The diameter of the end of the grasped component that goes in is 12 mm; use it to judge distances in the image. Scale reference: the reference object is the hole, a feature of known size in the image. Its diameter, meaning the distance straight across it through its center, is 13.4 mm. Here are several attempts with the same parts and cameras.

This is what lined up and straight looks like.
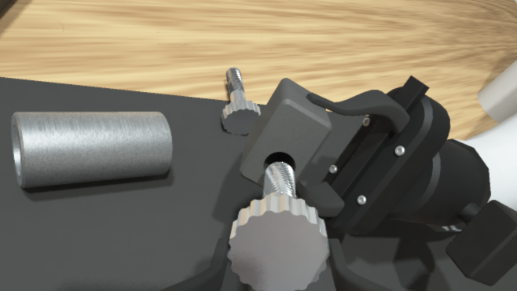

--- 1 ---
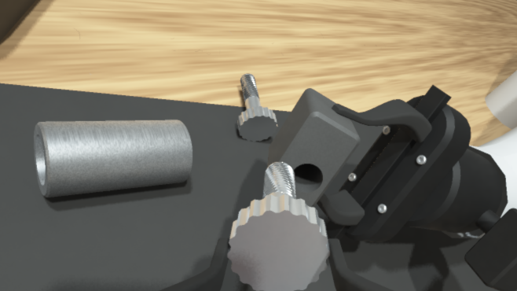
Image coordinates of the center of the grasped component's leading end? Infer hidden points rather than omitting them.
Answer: [279, 174]
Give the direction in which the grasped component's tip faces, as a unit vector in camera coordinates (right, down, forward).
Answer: [-0.01, -0.41, 0.91]
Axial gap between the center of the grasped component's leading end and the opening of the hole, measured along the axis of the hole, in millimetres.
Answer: 6.4 mm

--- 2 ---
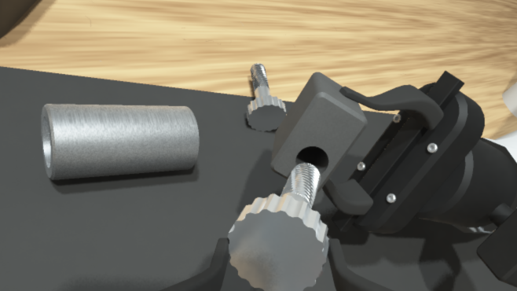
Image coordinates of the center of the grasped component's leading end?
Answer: [306, 176]
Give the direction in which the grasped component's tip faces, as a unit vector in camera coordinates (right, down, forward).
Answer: [0.21, -0.40, 0.89]
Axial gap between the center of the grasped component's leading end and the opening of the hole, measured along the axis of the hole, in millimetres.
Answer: 6.4 mm

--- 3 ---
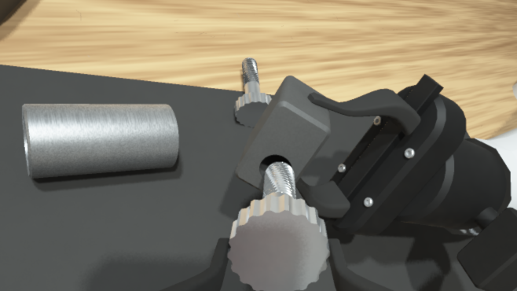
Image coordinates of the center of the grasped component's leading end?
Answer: [279, 174]
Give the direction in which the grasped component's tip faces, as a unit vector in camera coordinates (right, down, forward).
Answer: [-0.01, -0.41, 0.91]
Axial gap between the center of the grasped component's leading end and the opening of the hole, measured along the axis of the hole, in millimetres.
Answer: 3.0 mm
